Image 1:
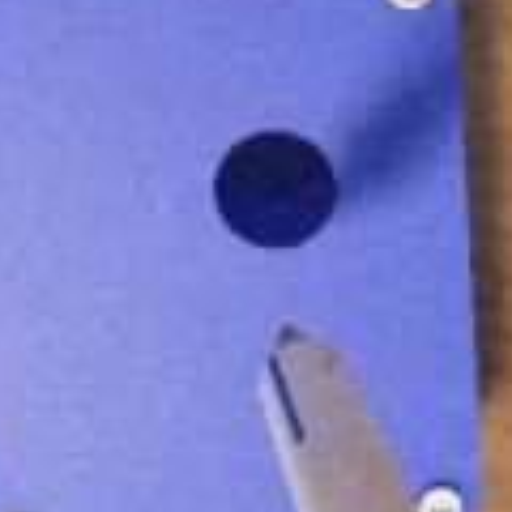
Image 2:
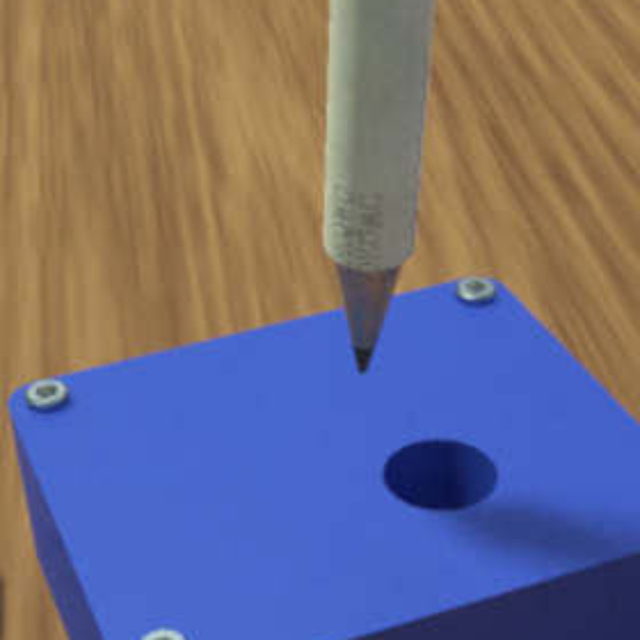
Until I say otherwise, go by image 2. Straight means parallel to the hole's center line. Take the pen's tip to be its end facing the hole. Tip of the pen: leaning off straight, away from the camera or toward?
Away
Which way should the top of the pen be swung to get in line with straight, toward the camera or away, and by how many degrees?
Away from the camera, 6°
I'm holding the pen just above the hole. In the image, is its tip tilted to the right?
No
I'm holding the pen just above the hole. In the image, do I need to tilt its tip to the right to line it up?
Yes
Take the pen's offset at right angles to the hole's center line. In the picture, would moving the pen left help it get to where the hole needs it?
No
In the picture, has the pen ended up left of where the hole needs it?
Yes
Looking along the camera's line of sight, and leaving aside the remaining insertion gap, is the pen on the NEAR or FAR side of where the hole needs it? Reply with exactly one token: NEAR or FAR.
NEAR
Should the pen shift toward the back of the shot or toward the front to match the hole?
Toward the back
